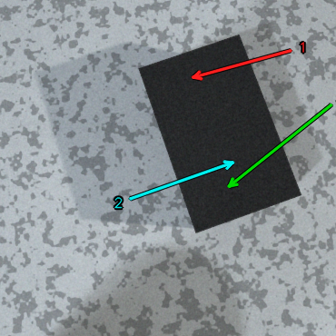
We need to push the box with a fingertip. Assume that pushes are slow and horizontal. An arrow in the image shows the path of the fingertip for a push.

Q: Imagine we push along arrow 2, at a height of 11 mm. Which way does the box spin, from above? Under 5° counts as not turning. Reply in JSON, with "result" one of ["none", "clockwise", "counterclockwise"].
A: {"result": "counterclockwise"}
